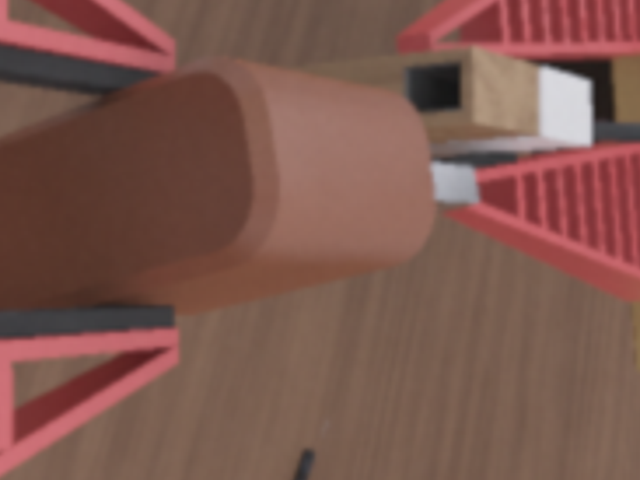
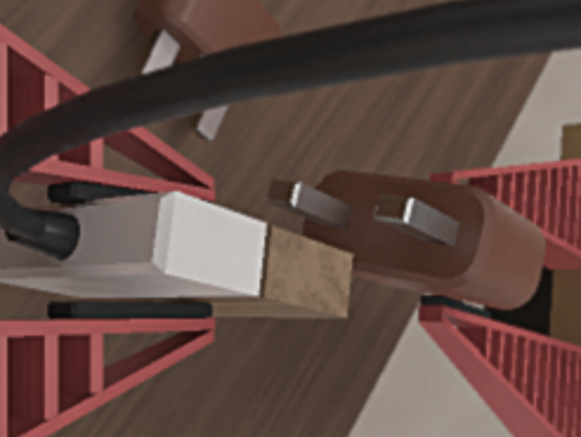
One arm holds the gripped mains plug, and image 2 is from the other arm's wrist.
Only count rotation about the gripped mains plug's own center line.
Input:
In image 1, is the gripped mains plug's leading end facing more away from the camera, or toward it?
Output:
Away
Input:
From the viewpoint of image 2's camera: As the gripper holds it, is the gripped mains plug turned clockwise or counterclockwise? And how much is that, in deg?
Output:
10.3° clockwise
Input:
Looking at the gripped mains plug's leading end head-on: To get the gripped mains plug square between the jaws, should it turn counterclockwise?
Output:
Yes
